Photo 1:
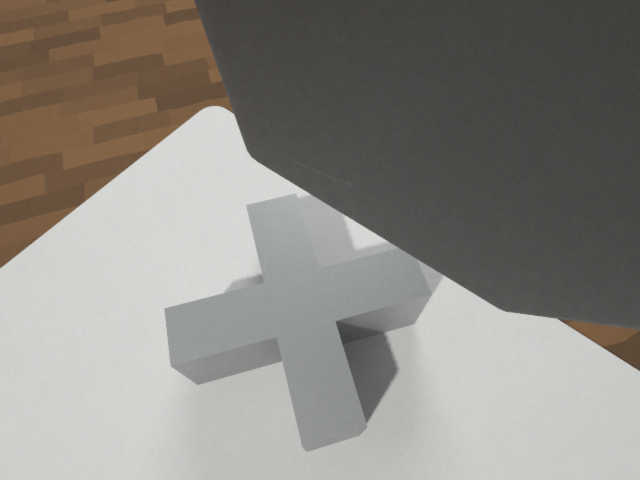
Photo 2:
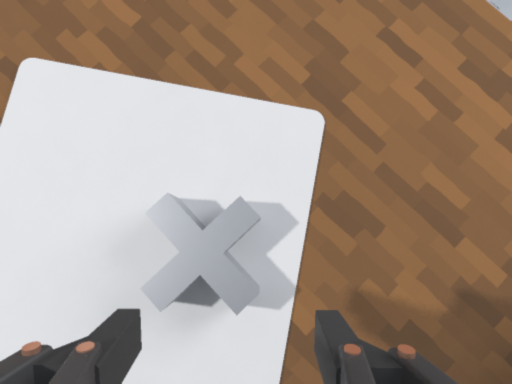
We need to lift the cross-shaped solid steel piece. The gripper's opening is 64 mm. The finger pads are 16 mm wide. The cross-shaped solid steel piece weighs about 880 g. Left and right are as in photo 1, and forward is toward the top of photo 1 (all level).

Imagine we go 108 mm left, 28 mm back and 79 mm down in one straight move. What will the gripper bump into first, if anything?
Nothing
